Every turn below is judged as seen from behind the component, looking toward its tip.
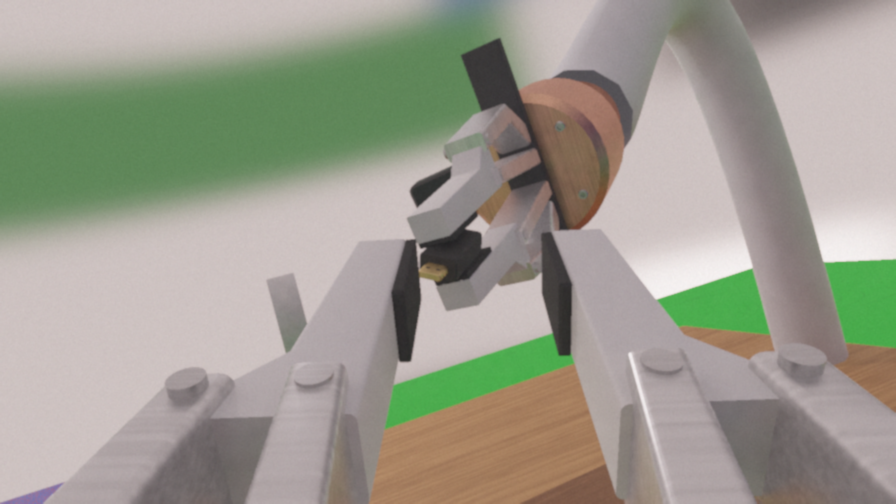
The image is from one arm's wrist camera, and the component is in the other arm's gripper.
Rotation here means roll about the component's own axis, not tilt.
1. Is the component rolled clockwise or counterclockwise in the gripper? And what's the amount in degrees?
Counterclockwise, 25 degrees
